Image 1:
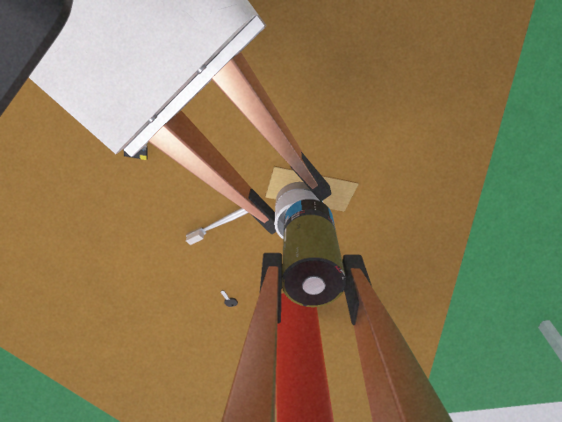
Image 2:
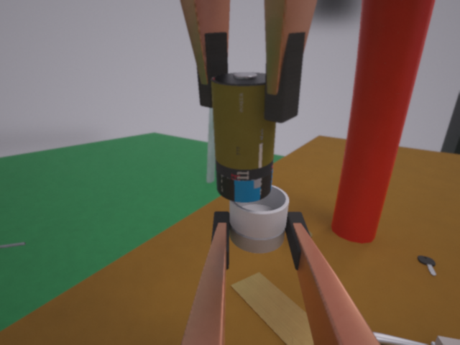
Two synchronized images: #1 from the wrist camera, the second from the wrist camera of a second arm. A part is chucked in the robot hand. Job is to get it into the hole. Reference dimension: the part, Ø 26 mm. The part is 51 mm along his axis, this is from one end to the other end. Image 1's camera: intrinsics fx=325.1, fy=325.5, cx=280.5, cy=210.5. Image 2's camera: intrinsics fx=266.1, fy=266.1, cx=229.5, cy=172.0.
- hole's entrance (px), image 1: (300, 224)
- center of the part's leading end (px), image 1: (308, 220)
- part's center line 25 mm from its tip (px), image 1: (310, 247)
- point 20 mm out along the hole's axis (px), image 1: (302, 247)
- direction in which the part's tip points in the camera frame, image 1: [0.03, -0.49, 0.87]
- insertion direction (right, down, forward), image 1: [0.01, -0.55, 0.84]
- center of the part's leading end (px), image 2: (243, 187)
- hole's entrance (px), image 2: (259, 196)
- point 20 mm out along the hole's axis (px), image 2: (261, 159)
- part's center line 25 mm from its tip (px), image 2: (244, 138)
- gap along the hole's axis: 7 mm
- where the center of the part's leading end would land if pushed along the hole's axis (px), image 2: (243, 200)
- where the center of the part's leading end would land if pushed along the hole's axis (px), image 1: (307, 212)
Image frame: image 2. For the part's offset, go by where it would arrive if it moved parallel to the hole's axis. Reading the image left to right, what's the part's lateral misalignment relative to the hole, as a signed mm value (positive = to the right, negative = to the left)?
-8 mm
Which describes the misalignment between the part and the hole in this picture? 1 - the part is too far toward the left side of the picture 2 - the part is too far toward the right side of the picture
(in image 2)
1
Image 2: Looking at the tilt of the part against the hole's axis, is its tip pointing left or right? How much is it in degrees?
right, 1.2°
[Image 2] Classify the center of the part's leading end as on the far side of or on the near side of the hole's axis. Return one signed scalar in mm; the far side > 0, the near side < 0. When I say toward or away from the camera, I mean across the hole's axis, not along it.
-5
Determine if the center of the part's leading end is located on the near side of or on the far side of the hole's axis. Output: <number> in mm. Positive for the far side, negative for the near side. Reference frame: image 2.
-5
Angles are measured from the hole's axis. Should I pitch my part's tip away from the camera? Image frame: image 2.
No.
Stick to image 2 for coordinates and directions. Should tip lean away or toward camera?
toward
